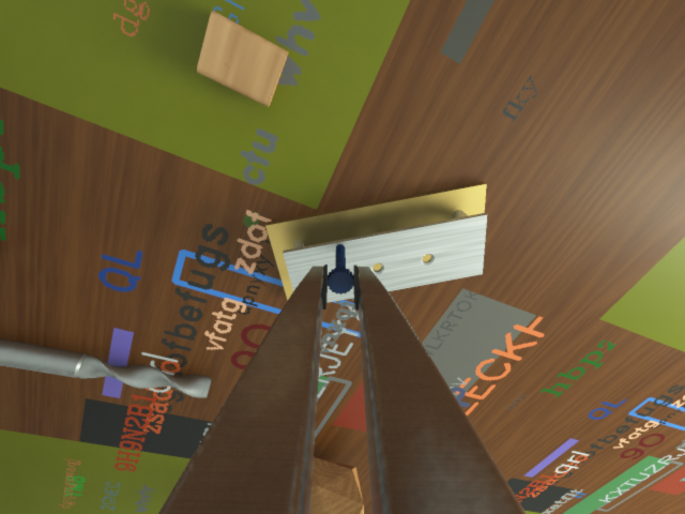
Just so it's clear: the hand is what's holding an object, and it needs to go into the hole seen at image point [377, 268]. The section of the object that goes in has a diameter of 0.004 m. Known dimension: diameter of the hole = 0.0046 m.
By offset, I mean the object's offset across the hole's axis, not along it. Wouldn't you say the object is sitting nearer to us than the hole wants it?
Yes

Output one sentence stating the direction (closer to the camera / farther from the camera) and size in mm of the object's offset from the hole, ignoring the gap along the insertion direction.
The object is 17 mm closer to the camera.

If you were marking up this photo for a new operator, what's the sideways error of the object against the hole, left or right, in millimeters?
Left, 13 mm

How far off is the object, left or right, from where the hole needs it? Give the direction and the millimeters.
13 mm left

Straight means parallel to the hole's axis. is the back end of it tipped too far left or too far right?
left

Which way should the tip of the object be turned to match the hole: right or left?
Left
